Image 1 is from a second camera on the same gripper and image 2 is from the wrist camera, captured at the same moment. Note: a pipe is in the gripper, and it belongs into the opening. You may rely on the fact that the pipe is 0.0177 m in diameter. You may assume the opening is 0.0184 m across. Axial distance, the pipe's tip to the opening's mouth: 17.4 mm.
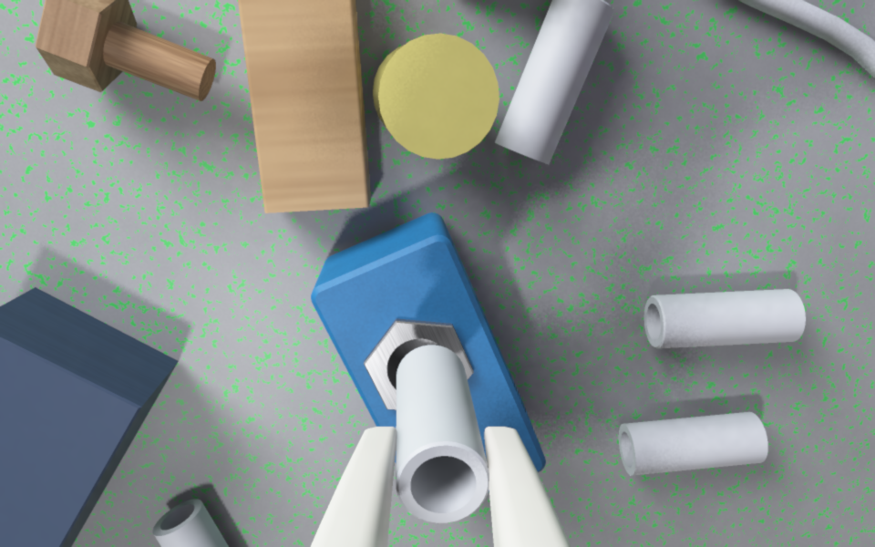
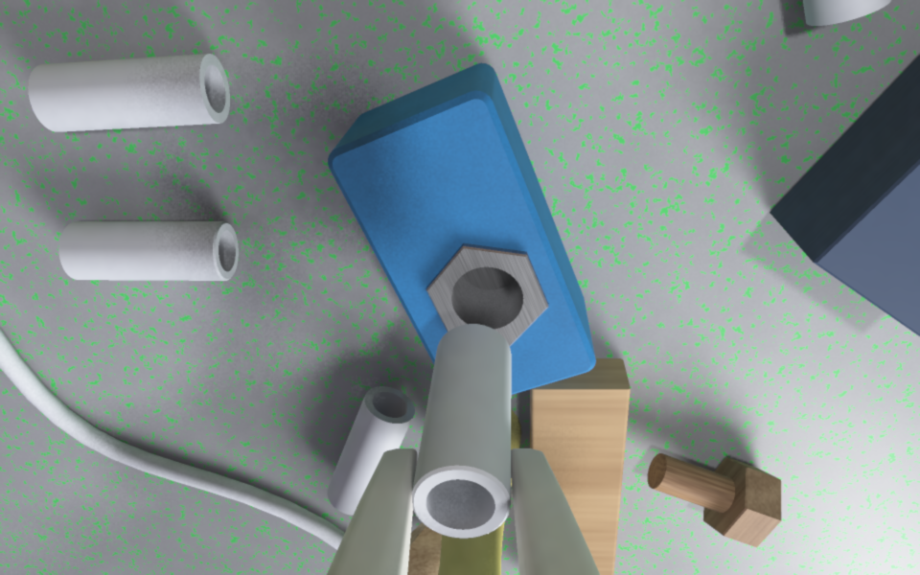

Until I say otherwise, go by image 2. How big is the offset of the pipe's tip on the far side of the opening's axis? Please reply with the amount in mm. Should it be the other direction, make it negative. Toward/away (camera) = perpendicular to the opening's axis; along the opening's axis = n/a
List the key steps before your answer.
Image 2: tip at (473, 355), opening at (487, 299)
Image 1: tip at (431, 377), opening at (419, 368)
Let g be the gap along the axis, d the offset away from image 2's camera, and s the offset to the right in image 2
s ≈ -2.2 mm
In image 2 it looks 13.5 mm out along the axis: 0.5 g + 0.87 d + 0.01 s = 13.5
In image 1 it looks 2.3 mm out along the axis: 0.42 g - 0.9 d - 0.1 s = 2.3
Solving: g = 17.1 mm, d = 5.7 mm
Answer: 5.7
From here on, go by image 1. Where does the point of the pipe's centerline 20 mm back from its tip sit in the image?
(435, 415)
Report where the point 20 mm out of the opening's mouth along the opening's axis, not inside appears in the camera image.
(421, 402)
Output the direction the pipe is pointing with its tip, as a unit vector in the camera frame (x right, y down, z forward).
[-0.06, -0.28, 0.96]
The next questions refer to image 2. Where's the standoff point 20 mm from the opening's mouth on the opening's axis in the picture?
(484, 342)
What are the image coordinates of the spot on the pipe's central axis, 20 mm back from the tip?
(468, 409)
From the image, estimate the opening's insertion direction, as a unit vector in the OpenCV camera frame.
[0.06, -0.48, 0.87]
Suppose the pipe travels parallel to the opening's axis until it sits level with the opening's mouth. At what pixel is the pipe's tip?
(477, 317)
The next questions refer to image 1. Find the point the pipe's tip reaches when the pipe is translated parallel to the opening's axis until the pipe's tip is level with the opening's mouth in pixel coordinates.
(428, 350)
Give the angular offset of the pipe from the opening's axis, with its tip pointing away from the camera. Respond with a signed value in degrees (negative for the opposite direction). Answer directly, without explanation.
0
